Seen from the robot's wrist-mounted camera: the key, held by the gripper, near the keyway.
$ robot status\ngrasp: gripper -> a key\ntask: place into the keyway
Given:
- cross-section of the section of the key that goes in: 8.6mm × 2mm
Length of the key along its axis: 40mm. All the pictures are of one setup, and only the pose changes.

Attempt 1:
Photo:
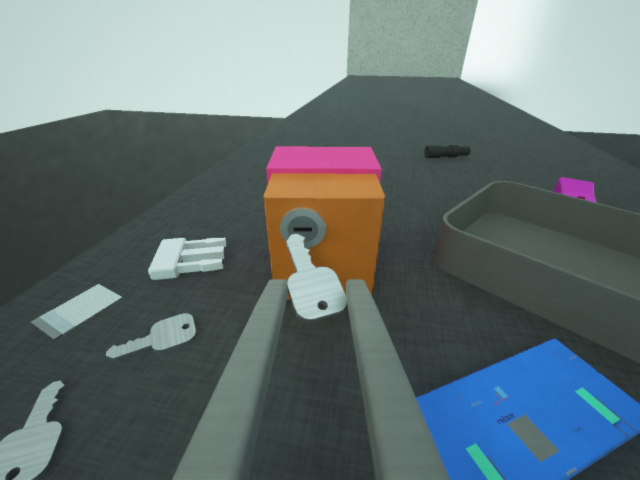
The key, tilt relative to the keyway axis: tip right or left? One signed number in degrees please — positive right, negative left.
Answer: -23
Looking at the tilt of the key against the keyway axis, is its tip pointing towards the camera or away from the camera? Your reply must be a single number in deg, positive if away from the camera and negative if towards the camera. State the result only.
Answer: -19
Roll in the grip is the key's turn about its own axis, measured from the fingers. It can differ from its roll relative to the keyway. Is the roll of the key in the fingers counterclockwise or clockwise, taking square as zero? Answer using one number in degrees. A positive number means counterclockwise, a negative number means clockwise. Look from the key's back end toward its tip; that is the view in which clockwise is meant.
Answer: -9
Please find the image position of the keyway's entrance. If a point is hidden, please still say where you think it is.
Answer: x=302, y=229
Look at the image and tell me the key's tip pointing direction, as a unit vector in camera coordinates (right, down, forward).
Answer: [-0.34, -0.77, 0.53]

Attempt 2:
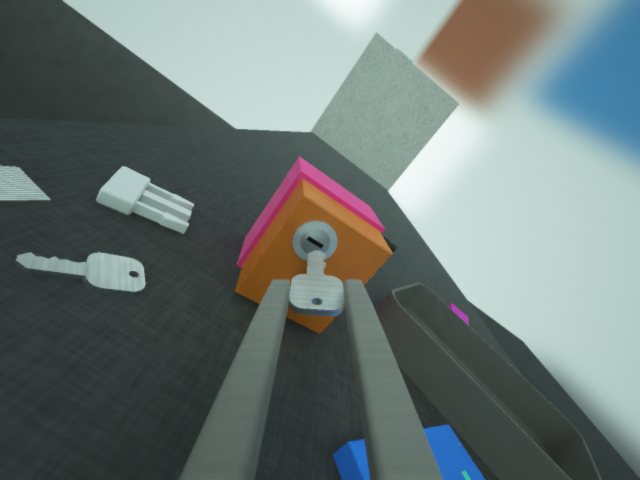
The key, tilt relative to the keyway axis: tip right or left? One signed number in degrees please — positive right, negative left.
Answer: 5
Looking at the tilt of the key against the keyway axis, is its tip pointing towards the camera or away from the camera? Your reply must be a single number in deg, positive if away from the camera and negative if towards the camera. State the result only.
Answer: -4
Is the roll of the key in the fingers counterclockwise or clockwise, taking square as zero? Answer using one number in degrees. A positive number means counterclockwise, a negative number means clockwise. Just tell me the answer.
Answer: -5
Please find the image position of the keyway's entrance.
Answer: x=315, y=242
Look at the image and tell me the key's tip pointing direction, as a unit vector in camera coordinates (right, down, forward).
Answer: [0.00, -0.52, 0.85]
